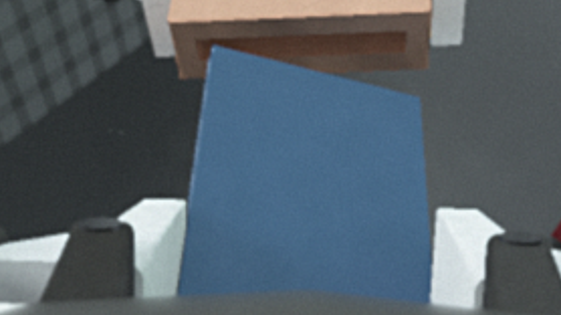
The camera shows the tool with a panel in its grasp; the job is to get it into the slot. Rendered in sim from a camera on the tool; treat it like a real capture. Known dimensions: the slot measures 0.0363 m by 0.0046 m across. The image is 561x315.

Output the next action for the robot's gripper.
Swing the panel's tail end 4 deg towards the camera, pivoting on its leading end. Roll it 21 deg counterclockwise, as seen from its tail end. Move the panel 2.8 mm left. Then push it straight in.

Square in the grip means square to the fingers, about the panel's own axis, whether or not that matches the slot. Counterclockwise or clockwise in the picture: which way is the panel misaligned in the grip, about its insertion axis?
clockwise

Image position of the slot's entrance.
[300, 46]

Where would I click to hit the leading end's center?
[316, 79]

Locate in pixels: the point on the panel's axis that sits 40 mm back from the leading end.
[309, 280]

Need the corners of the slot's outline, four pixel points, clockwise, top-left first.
[194, 39], [406, 30], [405, 52], [199, 60]

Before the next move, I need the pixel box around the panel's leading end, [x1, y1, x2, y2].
[208, 44, 419, 111]

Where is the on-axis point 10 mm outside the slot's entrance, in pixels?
[298, 82]

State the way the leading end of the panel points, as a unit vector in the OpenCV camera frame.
[0.03, -0.80, 0.60]

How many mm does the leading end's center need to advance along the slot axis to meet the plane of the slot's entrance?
9.2 mm

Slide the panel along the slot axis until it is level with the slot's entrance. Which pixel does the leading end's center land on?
[317, 45]
